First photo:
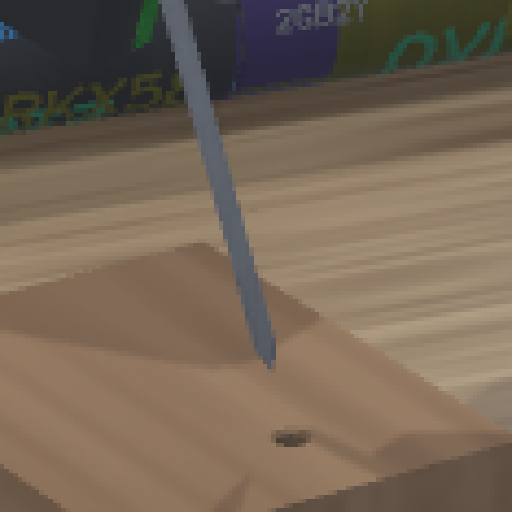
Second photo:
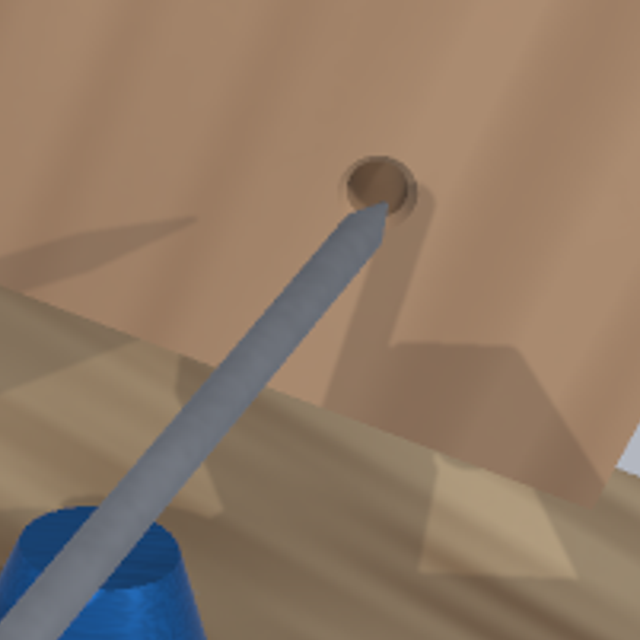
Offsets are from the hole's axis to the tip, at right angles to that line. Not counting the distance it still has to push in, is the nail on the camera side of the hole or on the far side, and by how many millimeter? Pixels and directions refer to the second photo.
On the camera side, 1.9 mm.

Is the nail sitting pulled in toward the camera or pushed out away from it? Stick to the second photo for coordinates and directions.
Pulled in toward the camera, 1.9 mm.

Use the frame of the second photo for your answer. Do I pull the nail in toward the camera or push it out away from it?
Push it out away from the camera, 1.9 mm.

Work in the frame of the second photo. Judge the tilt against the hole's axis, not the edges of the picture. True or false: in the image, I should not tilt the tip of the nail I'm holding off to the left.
False
